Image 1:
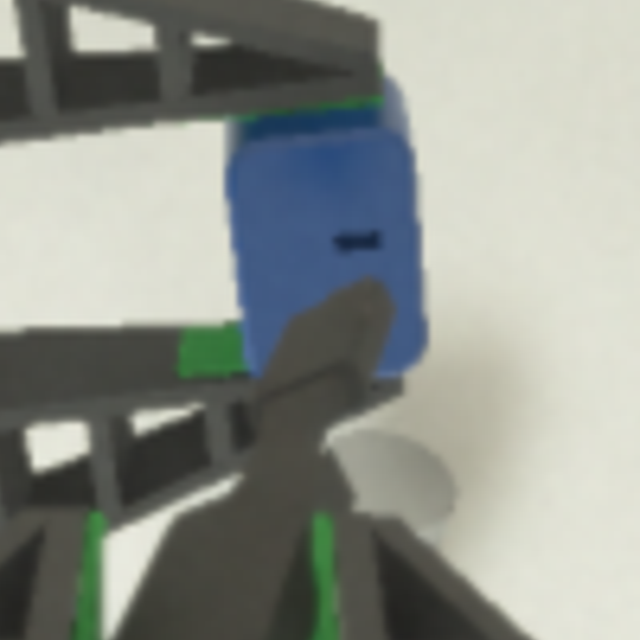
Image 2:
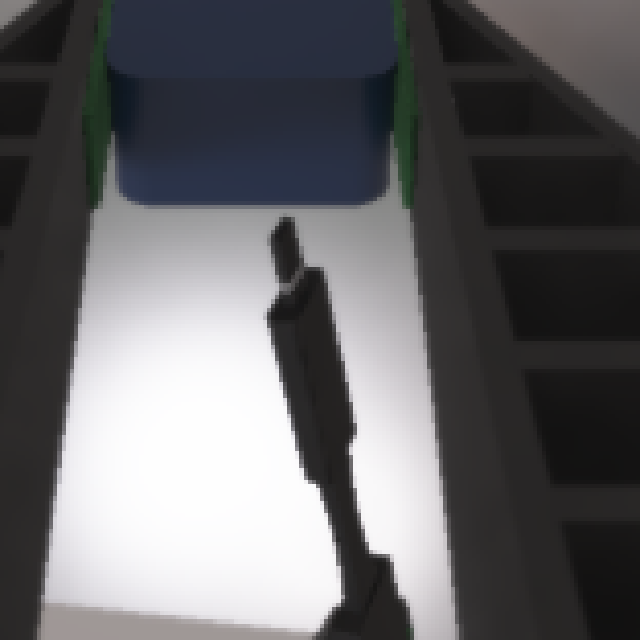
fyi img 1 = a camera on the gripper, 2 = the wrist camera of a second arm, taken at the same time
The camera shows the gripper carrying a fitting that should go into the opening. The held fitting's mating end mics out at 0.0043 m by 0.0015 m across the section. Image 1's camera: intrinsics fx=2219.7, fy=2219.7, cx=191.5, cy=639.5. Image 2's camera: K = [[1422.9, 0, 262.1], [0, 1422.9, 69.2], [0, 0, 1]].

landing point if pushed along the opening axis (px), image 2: (282, 138)
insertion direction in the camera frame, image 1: [0.02, -0.57, 0.82]
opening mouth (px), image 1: (358, 241)
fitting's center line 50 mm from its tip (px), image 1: (274, 479)
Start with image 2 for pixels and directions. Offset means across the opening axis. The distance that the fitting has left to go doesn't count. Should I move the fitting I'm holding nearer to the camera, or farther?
I should move it farther.
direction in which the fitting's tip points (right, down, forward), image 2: [-0.19, -0.87, -0.46]
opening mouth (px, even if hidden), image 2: (274, 132)
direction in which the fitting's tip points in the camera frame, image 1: [0.18, -0.41, 0.89]
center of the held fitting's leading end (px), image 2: (281, 227)
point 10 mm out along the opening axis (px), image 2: (273, 205)
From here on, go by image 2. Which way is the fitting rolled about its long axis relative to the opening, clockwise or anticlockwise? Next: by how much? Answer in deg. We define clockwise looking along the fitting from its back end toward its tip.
Hard to tell from this view: probably between 2 degrees clockwise and 32 degrees anticlockwise. I'd look again from closer, or from another side.
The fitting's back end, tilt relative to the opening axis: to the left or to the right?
right
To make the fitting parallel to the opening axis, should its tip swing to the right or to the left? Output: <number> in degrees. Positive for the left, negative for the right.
-11
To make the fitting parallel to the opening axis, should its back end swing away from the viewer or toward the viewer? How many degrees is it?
away, 8 degrees
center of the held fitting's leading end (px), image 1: (352, 290)
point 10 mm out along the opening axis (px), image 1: (363, 286)
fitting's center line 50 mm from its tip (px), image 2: (354, 561)
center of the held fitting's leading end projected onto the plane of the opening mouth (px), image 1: (346, 235)
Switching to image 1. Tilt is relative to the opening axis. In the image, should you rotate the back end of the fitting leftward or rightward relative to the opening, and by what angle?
Rightward, 8°
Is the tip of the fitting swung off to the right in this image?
Yes.
